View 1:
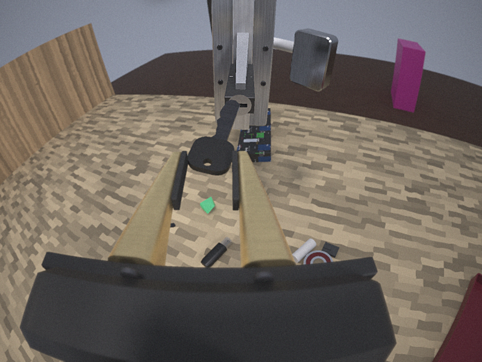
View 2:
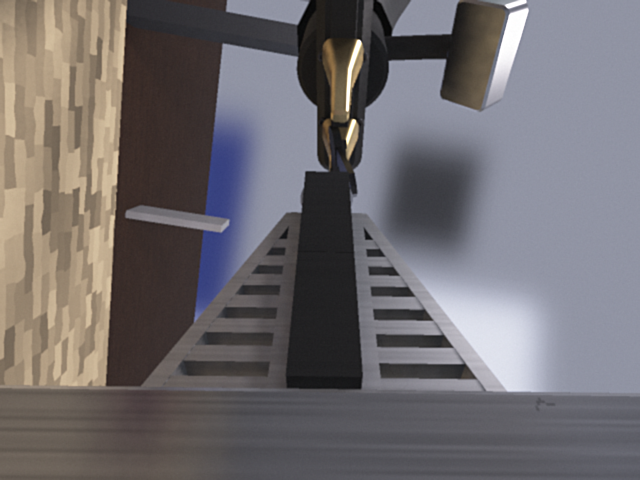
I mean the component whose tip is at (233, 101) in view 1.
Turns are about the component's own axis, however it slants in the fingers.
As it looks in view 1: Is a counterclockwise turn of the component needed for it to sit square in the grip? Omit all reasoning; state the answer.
yes
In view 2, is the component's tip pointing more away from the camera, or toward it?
toward
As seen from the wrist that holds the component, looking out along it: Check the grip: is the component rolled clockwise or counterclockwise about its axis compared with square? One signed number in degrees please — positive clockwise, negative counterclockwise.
4.7
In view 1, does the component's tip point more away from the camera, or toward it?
away
